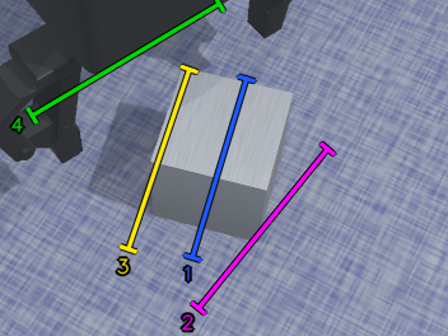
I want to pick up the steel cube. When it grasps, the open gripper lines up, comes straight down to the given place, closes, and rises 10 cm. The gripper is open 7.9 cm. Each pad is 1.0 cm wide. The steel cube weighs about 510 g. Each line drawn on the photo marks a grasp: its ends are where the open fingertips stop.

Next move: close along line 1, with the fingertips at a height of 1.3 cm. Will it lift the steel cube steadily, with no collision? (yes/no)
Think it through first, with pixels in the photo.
Open fingertips: (192, 257) and (246, 78)
Way in: clear.
The fingers overlap it by 2.7 cm from their tips.
Width at the pads: 3.9 cm
Once gripped, the pads press on it head-on.
Weight: about 510 g
Center of mass: (220, 156), 0.1 cm horizontally from the middle of where it's gripped
The pads can hold that.
Answer: yes
